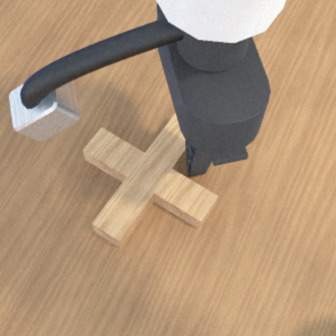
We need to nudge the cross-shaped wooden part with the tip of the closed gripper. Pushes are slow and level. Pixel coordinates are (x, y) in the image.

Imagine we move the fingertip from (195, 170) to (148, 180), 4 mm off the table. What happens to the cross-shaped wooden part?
It slides along with almost no turn.
